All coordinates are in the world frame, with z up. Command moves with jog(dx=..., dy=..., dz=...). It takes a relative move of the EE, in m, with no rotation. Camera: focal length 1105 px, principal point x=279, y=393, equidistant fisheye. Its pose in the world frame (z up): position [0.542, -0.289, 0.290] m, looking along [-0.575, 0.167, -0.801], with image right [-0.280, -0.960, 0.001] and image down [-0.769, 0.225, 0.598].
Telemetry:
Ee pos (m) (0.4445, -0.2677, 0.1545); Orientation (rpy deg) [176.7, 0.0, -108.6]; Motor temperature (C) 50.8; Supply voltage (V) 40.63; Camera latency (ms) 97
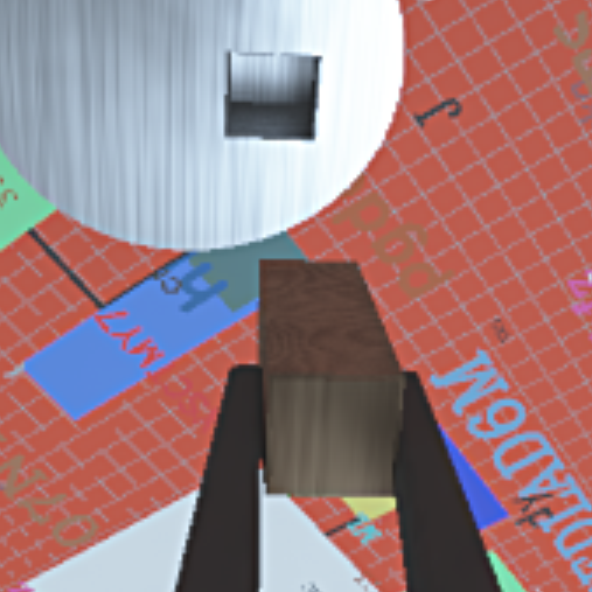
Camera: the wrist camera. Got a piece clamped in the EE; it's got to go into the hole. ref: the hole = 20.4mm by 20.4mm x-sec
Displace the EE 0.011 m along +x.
jog(dx=0.0110, dy=0.0000, dz=0.0000)

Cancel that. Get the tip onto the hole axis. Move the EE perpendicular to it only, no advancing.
jog(dx=0.0169, dy=0.0020, dz=0.0000)
